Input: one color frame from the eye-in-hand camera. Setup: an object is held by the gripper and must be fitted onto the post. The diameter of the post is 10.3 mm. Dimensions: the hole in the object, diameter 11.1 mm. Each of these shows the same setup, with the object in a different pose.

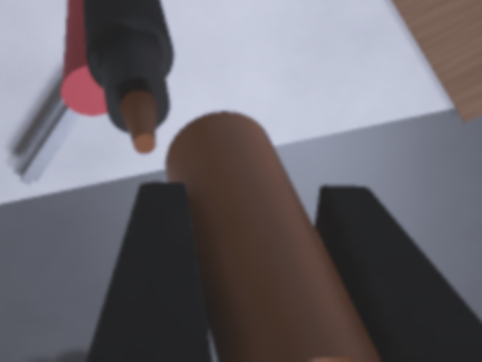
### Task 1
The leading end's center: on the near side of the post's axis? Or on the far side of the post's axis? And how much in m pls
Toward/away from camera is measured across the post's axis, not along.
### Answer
0.0030 m to the far side
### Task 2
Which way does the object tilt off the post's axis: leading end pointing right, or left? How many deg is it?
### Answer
2.8 degrees left
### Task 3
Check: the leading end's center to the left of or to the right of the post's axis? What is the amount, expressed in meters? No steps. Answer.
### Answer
0.0091 m right
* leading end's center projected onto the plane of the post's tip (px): [215, 148]

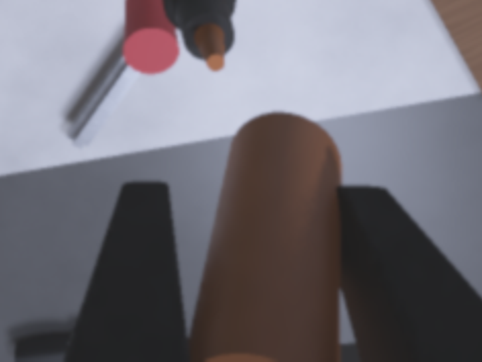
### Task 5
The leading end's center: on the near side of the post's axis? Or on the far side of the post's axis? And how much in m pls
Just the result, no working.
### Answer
0.0006 m to the near side
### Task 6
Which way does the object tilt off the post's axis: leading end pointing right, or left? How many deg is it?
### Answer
14.7 degrees right
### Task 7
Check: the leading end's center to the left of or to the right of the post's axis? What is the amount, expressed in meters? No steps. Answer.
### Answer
0.0055 m right
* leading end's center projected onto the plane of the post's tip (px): [247, 50]

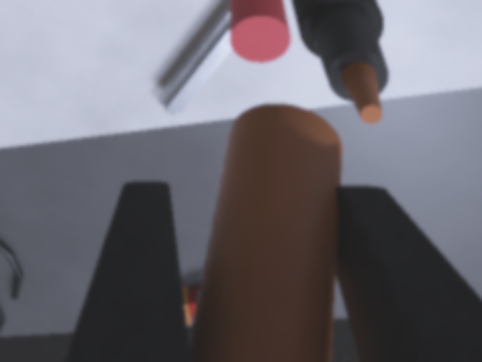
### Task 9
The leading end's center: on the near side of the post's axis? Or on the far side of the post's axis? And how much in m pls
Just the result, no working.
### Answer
0.0071 m to the near side
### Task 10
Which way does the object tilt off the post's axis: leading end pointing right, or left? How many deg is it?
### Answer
14.1 degrees right
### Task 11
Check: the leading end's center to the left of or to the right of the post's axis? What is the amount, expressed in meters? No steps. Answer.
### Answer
0.0121 m left
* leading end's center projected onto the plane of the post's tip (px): [276, 91]

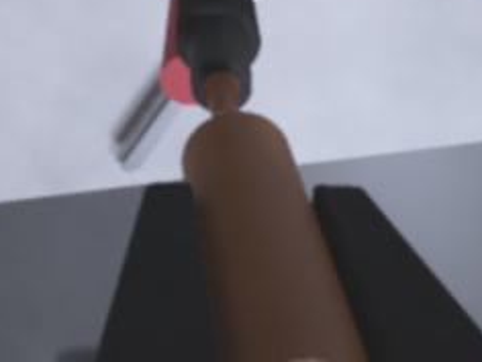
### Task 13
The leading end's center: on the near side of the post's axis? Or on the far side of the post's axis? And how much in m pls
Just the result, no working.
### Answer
0.0012 m to the far side
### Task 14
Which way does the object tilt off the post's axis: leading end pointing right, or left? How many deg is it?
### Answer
5.5 degrees left
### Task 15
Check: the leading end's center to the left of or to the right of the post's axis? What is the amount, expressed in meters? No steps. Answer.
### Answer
0.0012 m right
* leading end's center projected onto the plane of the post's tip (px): [233, 128]

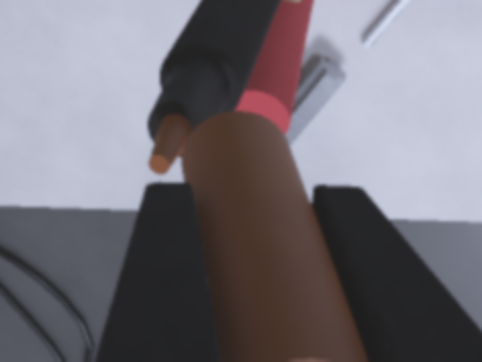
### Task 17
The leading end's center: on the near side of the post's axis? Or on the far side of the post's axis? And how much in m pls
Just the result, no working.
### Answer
0.0083 m to the near side
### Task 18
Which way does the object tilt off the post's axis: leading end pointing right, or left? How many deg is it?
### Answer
19.0 degrees left
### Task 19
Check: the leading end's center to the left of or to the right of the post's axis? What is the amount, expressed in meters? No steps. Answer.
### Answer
0.0090 m right
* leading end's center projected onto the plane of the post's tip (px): [239, 148]

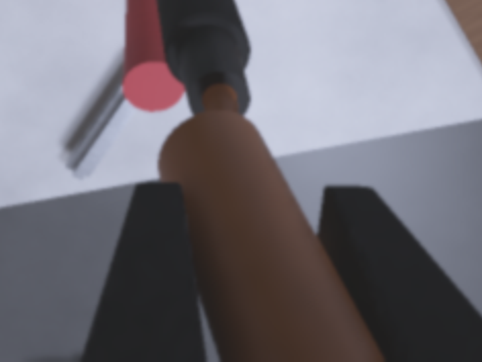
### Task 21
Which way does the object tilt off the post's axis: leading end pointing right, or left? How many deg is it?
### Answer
7.5 degrees left
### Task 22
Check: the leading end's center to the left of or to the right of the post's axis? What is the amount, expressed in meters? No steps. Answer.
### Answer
0.0030 m left
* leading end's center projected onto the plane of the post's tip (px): [206, 137]

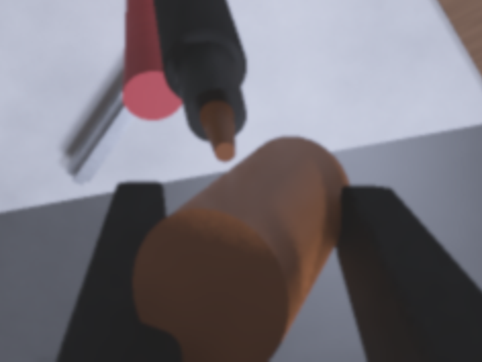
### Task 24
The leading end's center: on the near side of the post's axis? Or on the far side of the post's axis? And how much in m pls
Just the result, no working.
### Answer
0.0026 m to the far side
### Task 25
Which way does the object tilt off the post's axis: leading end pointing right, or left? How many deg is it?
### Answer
16.2 degrees right
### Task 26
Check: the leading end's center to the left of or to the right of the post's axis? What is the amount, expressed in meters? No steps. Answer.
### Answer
0.0077 m right
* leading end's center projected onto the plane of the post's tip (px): [282, 154]

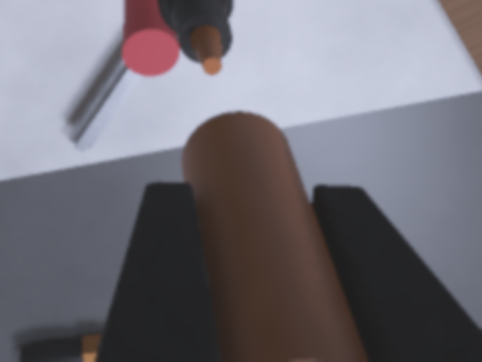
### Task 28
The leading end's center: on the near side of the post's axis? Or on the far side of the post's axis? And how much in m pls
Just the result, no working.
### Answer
0.0000 m
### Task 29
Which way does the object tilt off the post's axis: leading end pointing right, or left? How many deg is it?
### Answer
0.0 degrees
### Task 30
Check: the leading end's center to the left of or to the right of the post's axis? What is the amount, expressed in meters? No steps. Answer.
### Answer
0.0000 m
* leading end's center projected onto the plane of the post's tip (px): [212, 66]
